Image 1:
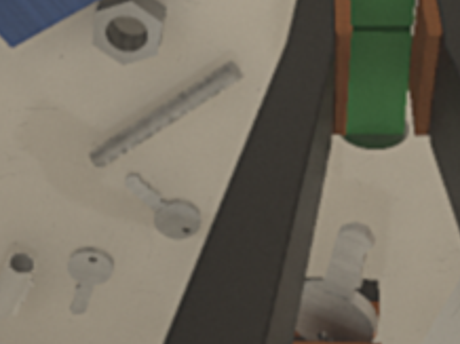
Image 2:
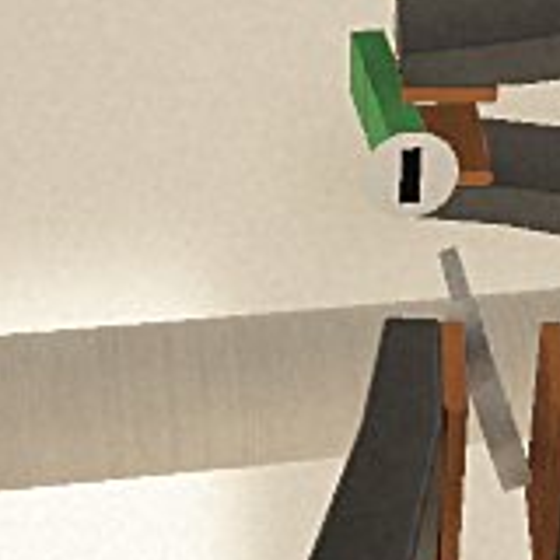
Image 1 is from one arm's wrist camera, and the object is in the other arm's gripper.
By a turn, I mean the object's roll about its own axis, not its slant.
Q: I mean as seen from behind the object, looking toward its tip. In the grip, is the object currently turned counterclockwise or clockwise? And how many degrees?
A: Counterclockwise, 18.9°

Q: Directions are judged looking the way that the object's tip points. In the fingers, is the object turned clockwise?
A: No

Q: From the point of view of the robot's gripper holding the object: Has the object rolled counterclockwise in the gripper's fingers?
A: Yes

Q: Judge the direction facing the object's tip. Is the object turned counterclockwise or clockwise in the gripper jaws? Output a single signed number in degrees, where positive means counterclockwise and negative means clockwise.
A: -18.9
